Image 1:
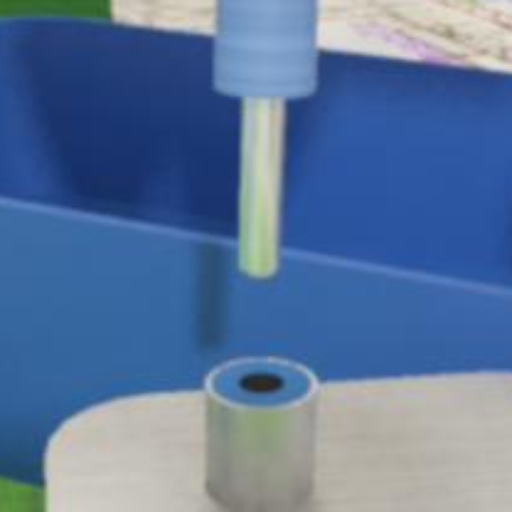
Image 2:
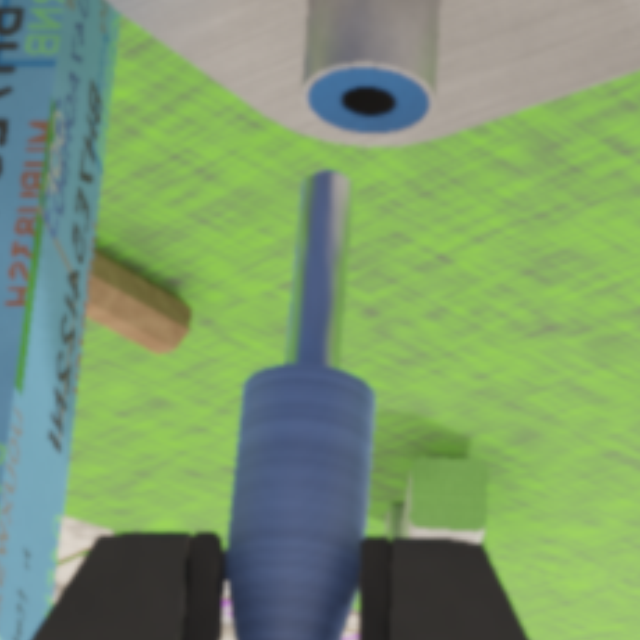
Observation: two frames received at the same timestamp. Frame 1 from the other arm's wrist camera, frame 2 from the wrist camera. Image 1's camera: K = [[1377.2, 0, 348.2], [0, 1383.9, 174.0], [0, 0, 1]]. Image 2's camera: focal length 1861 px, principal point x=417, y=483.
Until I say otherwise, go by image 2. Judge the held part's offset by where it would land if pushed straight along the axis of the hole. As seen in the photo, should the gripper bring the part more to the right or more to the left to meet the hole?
It should bring it more to the right.

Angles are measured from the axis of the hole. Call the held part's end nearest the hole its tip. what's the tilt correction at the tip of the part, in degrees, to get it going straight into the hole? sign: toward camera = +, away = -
+3°

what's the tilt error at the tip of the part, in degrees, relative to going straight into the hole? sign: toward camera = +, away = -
-3°

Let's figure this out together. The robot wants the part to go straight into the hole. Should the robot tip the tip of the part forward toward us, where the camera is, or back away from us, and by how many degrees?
Forward toward us, 3 degrees.

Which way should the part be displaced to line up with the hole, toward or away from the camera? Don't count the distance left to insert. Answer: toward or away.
away

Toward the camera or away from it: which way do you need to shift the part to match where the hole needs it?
Away

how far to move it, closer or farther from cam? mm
farther, 3.8 mm
